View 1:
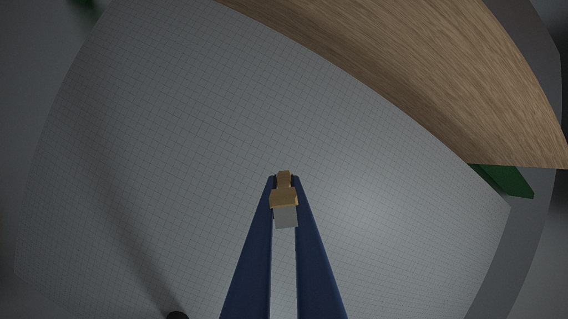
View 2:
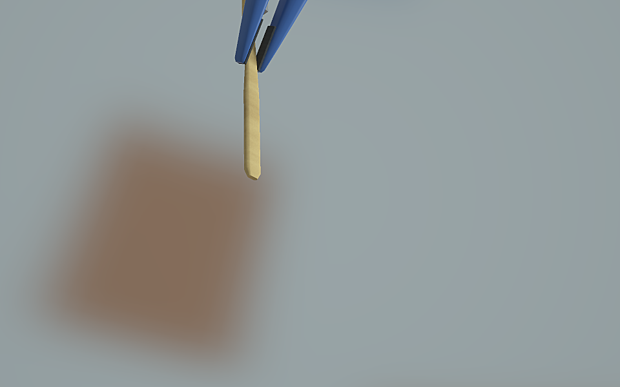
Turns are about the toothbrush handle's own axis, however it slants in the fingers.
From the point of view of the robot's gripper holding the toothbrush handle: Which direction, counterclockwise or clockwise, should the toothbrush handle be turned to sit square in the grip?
clockwise
